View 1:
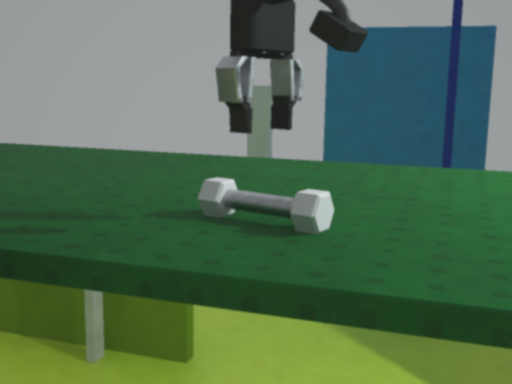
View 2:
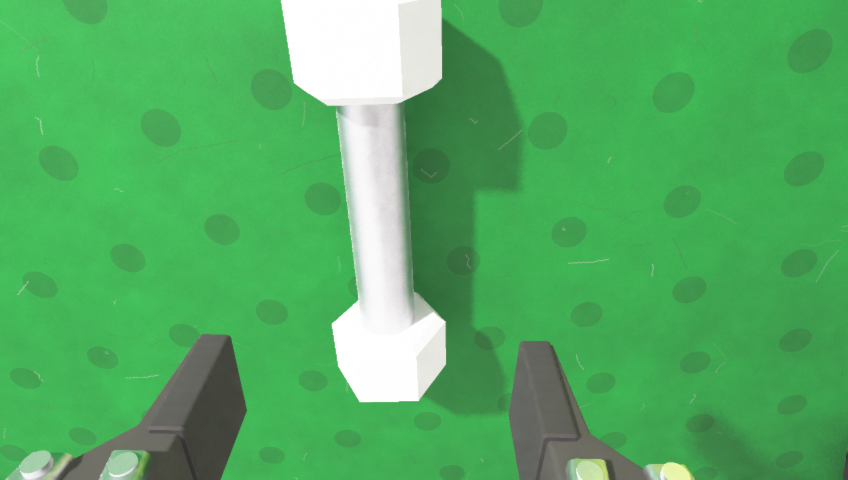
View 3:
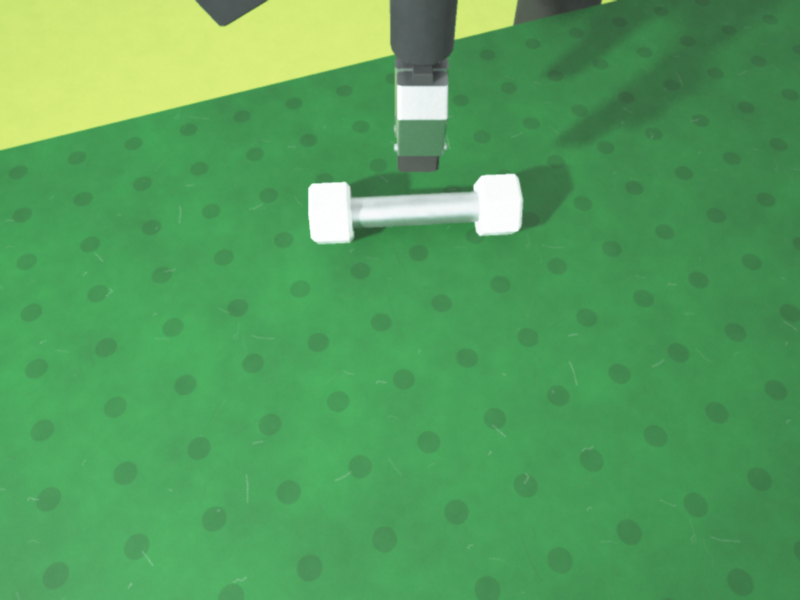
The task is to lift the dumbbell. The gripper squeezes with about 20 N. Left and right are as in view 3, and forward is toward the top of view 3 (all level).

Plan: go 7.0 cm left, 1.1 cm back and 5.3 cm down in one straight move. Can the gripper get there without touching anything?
Yes.
